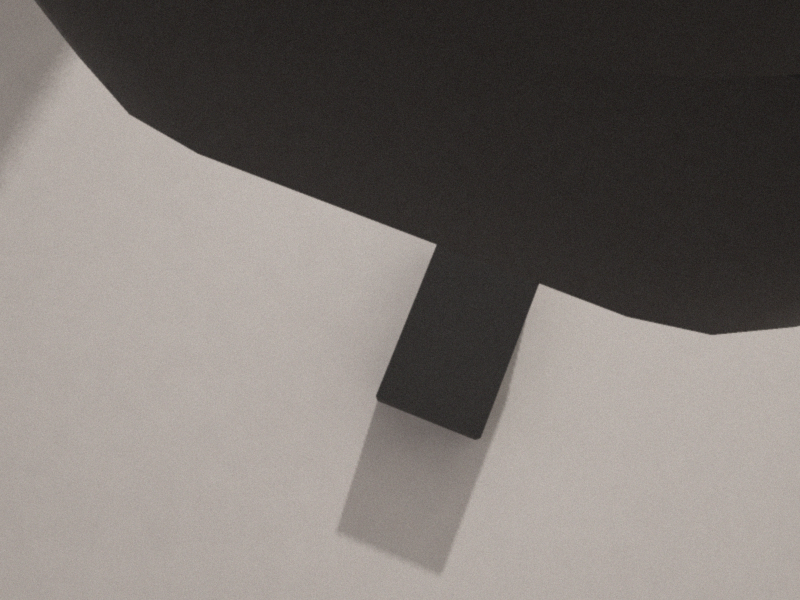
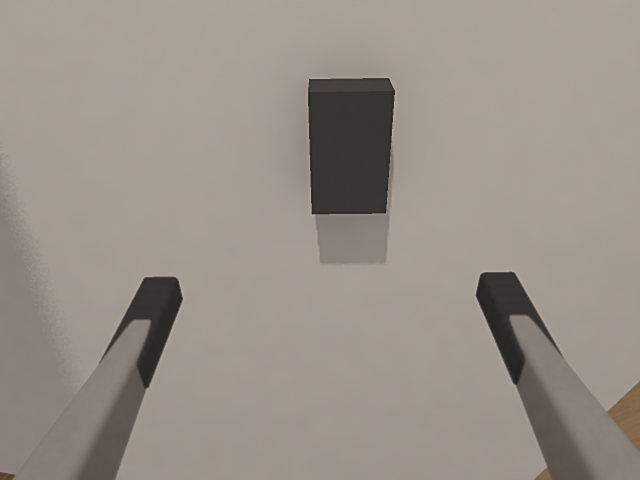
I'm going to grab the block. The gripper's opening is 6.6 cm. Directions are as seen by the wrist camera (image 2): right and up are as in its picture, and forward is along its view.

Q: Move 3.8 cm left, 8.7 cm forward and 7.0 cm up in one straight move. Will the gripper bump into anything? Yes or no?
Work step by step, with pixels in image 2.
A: Path of the gripper's tip: (328, 286) to (232, 97)
Height above the table: 11.1 cm to 0.1 cm
After 9.8 cm, a finger hits the block at (331, 121).
Answer: Yes
